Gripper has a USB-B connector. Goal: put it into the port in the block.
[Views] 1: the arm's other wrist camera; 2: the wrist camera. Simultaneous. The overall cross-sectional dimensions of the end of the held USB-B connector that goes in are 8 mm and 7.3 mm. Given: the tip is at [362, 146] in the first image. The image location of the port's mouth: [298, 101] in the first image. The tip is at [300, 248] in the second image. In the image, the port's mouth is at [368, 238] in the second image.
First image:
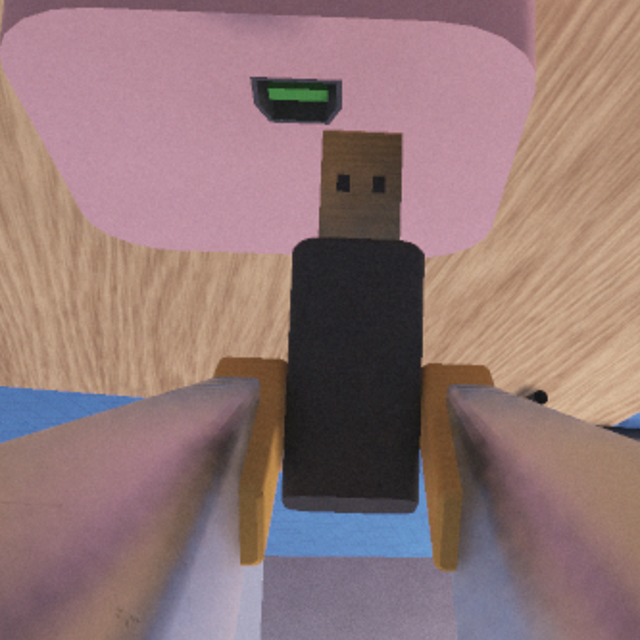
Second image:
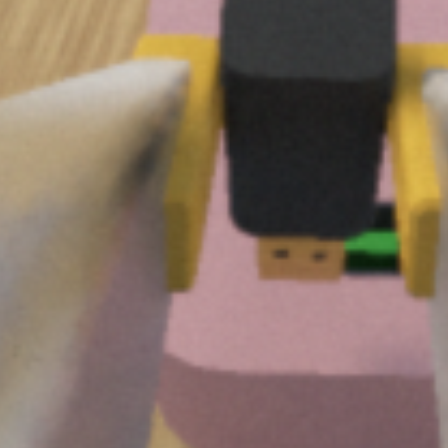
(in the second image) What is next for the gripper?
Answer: Swing the USB-B connector's back end 2.1 degrees toward the camera, pivoting on its tip. Move the USB-B connector 7 mm right and 6 mm away from the camera. Then guide it straight in.
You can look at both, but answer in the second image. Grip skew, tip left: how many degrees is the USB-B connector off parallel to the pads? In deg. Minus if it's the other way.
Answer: 0.3
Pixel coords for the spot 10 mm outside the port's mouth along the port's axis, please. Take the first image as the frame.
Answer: [294, 186]
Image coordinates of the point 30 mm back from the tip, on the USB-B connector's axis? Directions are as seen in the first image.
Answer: [352, 432]
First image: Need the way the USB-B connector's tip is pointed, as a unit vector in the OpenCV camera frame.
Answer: [0.03, -0.99, 0.16]
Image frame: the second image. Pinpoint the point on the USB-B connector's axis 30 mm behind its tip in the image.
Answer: [307, 71]
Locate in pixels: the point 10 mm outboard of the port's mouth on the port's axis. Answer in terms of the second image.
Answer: [374, 193]
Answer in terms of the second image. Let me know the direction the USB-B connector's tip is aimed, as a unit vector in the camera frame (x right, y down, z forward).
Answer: [-0.04, 0.51, 0.86]
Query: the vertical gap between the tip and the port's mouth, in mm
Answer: 8 mm
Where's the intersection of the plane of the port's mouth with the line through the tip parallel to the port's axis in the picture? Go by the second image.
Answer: [299, 281]
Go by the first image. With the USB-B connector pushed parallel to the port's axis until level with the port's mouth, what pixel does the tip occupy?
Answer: [364, 77]
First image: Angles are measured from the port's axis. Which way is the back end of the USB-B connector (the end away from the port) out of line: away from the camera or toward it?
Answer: Away from the camera
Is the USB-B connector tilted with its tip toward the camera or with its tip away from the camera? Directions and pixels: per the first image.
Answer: It's tilted 2.1° with its tip toward the camera.
